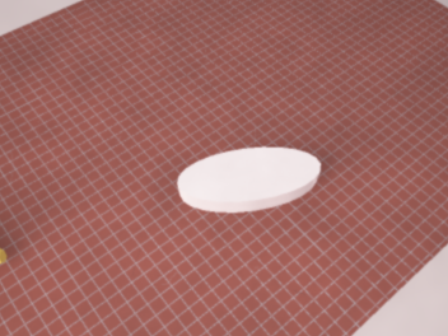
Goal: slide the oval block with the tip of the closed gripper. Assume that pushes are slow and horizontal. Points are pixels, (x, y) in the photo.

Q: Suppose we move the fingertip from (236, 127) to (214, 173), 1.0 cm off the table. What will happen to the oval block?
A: It slides, and turns counterclockwise by about 20° (seen from above).
